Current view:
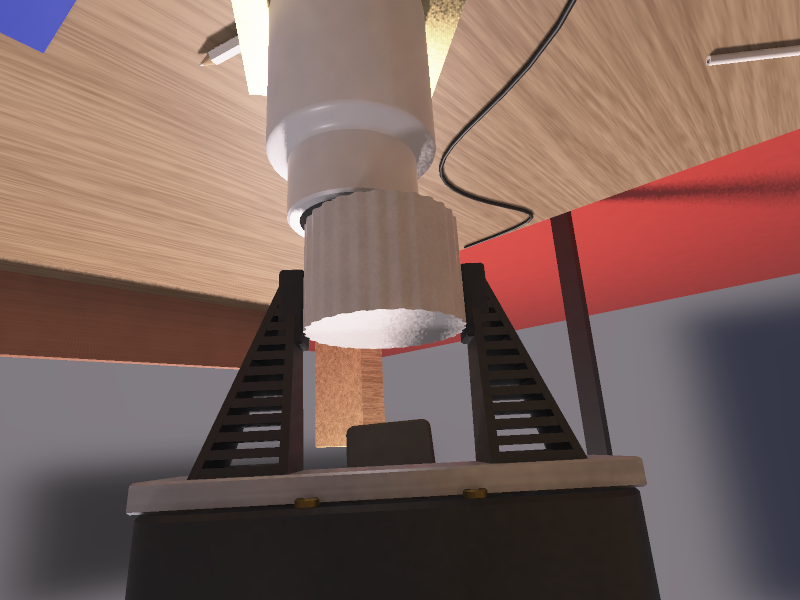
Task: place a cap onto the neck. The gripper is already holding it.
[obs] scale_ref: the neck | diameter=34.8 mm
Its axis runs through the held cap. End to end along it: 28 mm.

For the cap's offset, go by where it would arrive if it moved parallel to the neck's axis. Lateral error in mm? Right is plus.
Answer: 6.9 mm
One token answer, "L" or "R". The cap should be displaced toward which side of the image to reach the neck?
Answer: L
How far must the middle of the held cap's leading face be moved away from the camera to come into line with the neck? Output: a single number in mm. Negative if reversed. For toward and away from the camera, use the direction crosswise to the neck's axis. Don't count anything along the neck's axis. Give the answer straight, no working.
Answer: -0.1
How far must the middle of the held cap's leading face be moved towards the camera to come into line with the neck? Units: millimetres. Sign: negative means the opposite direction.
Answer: 0.1
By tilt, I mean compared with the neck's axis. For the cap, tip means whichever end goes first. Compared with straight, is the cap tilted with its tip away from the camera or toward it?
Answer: It's tilted with its tip away from the camera.
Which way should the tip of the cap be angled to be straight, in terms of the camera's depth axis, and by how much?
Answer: Toward the camera, 2°
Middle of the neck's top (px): [354, 223]
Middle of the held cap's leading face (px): [381, 229]
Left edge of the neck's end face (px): [290, 225]
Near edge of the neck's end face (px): [351, 191]
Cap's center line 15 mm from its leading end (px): [383, 282]
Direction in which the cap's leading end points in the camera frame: [-0.05, -0.95, 0.30]
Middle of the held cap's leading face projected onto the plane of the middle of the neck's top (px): [380, 222]
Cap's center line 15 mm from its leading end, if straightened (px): [383, 283]
